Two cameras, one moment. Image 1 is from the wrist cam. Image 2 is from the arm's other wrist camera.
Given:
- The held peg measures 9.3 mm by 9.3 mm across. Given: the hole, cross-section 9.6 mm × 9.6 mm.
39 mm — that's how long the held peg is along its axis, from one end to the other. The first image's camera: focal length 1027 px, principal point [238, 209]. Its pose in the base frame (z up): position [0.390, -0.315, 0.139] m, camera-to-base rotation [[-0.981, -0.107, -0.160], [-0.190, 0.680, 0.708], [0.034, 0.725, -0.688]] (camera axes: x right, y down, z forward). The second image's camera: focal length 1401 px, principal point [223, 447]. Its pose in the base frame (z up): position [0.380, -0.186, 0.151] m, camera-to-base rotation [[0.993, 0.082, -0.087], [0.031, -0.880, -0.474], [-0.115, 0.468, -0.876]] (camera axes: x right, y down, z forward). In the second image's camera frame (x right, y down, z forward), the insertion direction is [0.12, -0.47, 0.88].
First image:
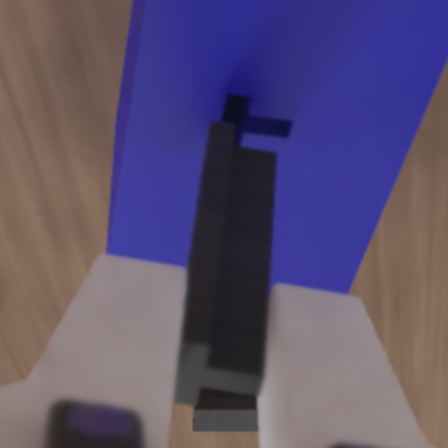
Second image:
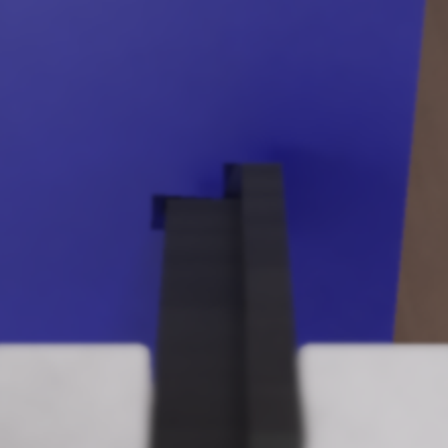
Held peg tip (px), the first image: [240, 155]
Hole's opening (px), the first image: [256, 125]
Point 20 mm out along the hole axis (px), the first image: [263, 236]
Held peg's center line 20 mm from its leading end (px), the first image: [230, 255]
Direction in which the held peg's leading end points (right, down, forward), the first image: [0.06, -0.63, 0.78]
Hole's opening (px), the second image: [206, 215]
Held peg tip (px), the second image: [223, 215]
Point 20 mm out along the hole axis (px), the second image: [171, 303]
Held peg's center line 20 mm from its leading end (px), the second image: [223, 337]
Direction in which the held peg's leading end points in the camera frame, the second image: [0.00, -0.57, 0.82]
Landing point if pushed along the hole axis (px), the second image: [229, 199]
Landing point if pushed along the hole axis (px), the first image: [239, 132]
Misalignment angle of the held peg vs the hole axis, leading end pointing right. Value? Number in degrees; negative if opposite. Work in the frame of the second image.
-8
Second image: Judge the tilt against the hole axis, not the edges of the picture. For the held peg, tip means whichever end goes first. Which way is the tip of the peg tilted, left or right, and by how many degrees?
Left, 8 degrees
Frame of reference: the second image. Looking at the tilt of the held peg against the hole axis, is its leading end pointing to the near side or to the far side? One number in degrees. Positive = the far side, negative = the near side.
-4
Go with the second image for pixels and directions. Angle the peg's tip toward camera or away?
away
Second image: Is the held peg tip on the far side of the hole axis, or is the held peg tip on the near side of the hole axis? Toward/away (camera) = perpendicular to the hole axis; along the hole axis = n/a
Near side
